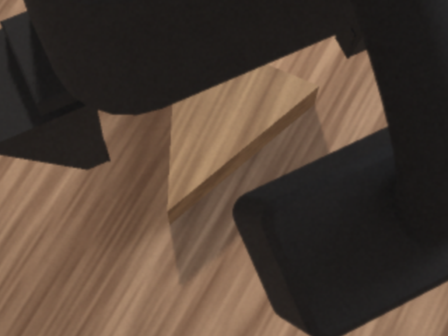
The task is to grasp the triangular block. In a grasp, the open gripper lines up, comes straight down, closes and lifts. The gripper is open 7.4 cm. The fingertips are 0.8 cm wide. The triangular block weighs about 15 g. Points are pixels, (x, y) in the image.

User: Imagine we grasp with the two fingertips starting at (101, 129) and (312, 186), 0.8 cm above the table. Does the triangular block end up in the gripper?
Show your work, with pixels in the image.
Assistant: Way in: clear.
The fingers overlap it by 0.8 cm from their tips.
Width at the pads: 2.4 cm
Once gripped, the pads press on it about 25° from head-on.
Weight: about 15 g
Center of mass: (221, 114), 1.7 cm horizontally from the middle of where it's gripped
The pads can hold that.
Answer: Yes.
